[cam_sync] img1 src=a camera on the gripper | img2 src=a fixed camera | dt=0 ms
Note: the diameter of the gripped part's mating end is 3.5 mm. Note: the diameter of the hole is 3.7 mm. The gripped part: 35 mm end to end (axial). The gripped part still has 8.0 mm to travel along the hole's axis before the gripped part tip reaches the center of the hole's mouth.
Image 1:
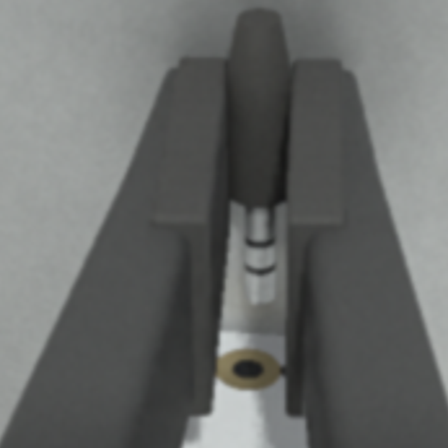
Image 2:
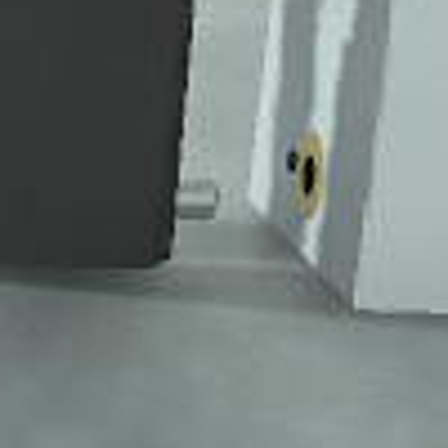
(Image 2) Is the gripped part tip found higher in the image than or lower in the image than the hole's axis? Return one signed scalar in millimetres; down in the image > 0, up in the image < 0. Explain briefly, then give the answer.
Tip at [214, 199], hole at [309, 175]
Gap along the axis ≈ 8.0 mm
Pushed straight in, it lands at [302, 203]
Its miss has a component of 28.5 px down in the image
Scale that way ≈ 11.56 px/mm
Offset = 28.5 / 11.56 = 2.5 mm
=> 2.5

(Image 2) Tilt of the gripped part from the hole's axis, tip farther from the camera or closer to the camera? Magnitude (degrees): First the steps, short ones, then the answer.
Tip at [214, 199]
10 mm back along its center line: [103, 198]
If it were straight, that would be at [102, 194]
The difference has a component of 1.5 px closer to the camera
At about 2.97 px/mm, that's 1.5 / 2.97 = 0.5 mm
Its tail end leans asin(0.5 / 10) = 3° that way, so its tip points farther from the camera
=> 3° farther

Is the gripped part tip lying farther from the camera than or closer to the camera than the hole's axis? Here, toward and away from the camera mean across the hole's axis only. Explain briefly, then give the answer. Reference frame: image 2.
Image 2: tip at [214, 199], hole at [309, 175]
Image 1: tip at [260, 298], hole at [247, 369]
Let g be the gap along the axis, d the offset away from image 2's camera, and s the offset downward in image 2
s ≈ 2.5 mm
In image 2 it looks 8.1 mm out along the axis: 0.95 g + 0.3 d = 8.1
In image 1 it looks 0.9 mm across the axis (right is positive): 0.98 d - 0.22 s = 0.9
Solving: g = 8.1 mm, d = 1.5 mm
=> Farther

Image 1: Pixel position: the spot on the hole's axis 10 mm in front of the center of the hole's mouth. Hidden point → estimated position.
[252, 297]

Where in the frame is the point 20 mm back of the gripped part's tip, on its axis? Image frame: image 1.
[259, 143]

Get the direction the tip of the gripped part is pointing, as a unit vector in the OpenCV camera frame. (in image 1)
[-0.01, 0.89, 0.45]

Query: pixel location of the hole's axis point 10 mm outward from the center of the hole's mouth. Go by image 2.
[198, 170]

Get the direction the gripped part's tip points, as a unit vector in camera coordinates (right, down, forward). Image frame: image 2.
[0.95, 0.00, 0.31]

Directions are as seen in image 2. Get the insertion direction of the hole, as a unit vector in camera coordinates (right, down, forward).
[0.96, 0.03, 0.27]

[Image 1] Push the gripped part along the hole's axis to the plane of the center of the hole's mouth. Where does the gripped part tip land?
[256, 355]
